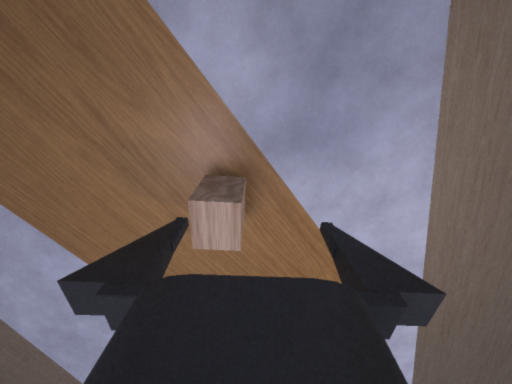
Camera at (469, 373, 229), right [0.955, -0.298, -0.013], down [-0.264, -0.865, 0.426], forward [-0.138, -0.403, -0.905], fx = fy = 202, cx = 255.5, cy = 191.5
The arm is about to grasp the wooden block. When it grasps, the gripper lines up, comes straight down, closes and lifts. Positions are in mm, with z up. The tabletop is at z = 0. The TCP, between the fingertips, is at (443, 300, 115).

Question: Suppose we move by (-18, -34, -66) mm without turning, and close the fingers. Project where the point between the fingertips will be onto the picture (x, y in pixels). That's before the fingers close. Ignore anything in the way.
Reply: (249, 218)

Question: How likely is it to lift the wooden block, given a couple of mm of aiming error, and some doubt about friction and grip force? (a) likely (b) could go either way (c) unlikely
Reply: c

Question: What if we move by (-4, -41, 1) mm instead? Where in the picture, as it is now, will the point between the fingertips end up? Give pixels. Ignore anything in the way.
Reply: (266, 269)

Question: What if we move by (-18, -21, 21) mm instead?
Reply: (236, 276)

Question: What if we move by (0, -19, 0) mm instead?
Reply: (262, 245)

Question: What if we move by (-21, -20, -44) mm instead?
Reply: (240, 219)
